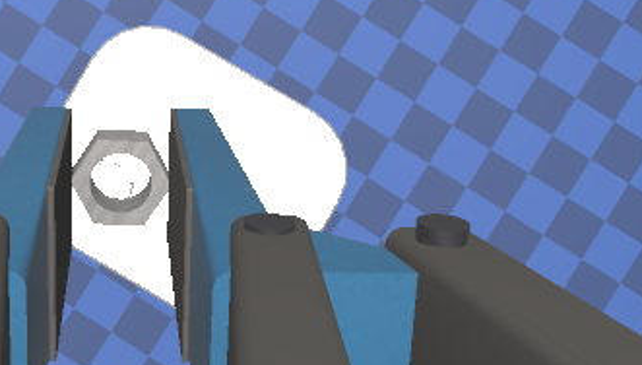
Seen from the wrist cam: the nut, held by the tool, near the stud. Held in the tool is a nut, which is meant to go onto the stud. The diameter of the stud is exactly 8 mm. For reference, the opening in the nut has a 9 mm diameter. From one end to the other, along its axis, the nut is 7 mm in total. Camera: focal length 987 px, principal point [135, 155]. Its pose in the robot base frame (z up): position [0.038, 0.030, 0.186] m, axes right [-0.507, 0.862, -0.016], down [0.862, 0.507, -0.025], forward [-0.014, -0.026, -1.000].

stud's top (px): [107, 186]
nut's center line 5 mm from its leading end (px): [120, 180]
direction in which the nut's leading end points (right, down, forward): [-0.01, -0.27, 0.96]

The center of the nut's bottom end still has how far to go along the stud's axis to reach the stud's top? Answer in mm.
Unclear when looking along the axis: roughly 0 to 14 mm. A look from the side would settle it.
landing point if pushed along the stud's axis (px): [121, 170]
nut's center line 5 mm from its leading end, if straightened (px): [119, 170]

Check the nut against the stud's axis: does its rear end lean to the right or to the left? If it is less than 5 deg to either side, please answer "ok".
ok

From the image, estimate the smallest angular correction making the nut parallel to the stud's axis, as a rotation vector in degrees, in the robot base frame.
[10, -14, 0]

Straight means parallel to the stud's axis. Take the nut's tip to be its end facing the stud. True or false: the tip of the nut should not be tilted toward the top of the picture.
True

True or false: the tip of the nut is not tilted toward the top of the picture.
False

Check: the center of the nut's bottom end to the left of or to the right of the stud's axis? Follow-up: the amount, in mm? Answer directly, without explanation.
right, 2.3 mm

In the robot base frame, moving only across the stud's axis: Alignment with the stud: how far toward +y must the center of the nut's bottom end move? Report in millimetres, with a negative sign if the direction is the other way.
-0.7

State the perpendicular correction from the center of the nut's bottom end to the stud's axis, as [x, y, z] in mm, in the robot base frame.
[3.3, -0.7, 0.0]

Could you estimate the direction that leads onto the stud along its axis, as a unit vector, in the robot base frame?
[0.00, 0.00, -1.00]

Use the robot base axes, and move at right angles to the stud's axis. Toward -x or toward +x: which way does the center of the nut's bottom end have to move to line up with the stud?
+x

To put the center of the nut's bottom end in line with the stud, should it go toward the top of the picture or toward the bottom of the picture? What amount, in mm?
down, 2.5 mm

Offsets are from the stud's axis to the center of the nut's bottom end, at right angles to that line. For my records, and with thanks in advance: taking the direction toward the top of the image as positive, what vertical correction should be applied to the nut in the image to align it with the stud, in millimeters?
-2.5 mm
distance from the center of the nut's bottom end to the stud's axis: 3.4 mm
